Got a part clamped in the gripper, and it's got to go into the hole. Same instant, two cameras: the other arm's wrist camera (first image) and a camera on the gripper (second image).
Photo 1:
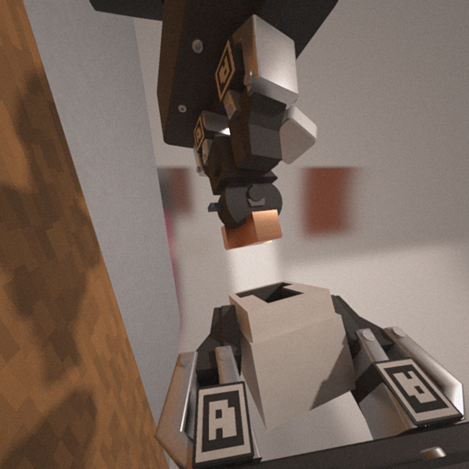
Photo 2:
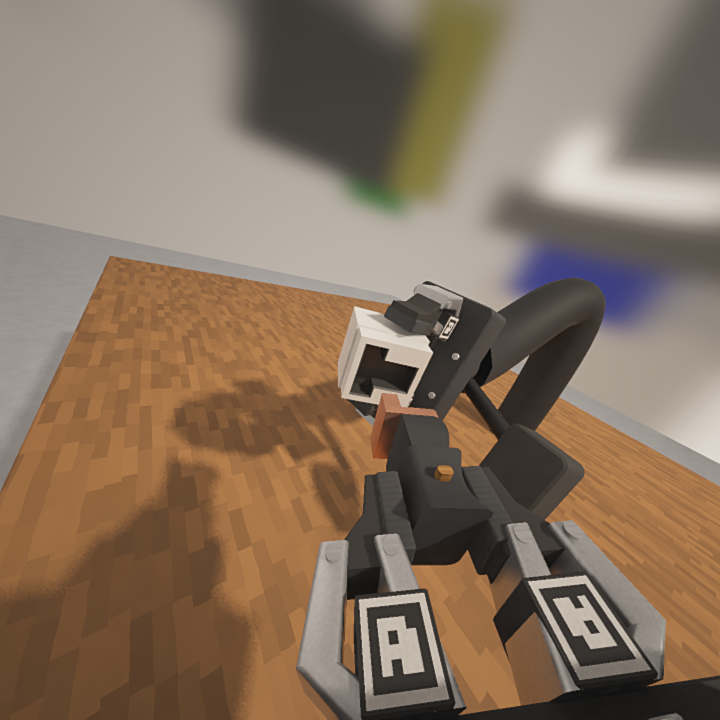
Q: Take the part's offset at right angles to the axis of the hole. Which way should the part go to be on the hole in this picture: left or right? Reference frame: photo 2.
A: left
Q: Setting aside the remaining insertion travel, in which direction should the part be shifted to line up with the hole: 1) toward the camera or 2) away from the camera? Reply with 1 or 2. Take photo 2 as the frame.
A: 1
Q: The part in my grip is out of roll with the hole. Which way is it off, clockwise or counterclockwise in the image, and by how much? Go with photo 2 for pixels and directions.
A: Counterclockwise, by 7°.
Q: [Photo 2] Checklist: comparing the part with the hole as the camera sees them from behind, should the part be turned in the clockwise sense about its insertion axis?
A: Yes
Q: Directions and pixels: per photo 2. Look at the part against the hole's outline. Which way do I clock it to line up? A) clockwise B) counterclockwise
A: A
